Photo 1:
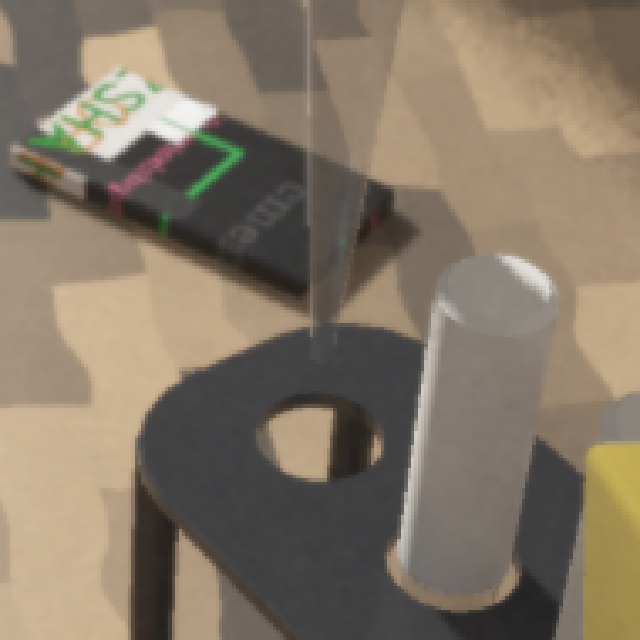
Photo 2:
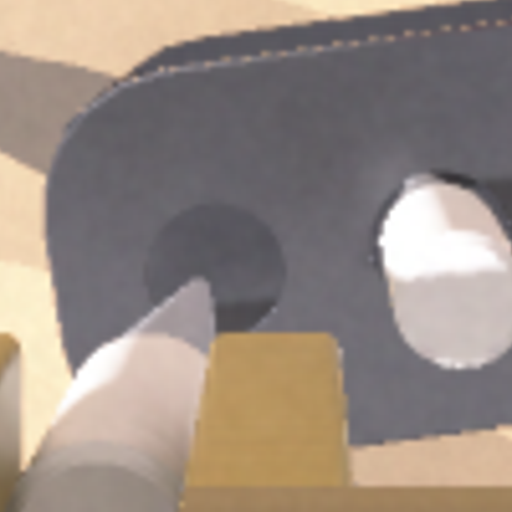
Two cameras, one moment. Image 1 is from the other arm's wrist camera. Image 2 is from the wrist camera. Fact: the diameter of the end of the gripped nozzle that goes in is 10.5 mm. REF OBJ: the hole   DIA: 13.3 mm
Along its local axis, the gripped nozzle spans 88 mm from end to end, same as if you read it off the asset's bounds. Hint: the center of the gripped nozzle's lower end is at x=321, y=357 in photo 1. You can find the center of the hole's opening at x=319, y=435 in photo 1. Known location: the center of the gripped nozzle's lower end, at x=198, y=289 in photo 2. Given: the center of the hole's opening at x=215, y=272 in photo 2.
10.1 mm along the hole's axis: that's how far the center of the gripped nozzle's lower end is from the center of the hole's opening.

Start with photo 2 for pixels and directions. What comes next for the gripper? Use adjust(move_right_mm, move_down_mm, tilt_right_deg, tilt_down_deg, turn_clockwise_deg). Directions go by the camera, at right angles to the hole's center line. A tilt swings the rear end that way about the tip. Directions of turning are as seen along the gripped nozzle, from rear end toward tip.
adjust(1.1, 0.0, 1, 0, 0)
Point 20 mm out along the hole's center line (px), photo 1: x=335, y=288
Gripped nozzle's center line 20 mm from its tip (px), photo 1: x=335, y=199
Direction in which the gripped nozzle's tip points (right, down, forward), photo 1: [-0.06, 0.75, 0.65]
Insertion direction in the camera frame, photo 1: [-0.07, 0.75, 0.66]
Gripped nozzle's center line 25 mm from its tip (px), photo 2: x=179, y=338
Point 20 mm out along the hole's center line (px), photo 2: x=205, y=307
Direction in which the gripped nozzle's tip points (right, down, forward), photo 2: [0.02, -0.14, 0.99]
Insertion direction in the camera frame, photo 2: [0.01, -0.14, 0.99]
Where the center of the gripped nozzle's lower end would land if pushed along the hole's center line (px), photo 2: x=203, y=273
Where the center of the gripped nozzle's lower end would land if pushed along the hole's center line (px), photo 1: x=313, y=429
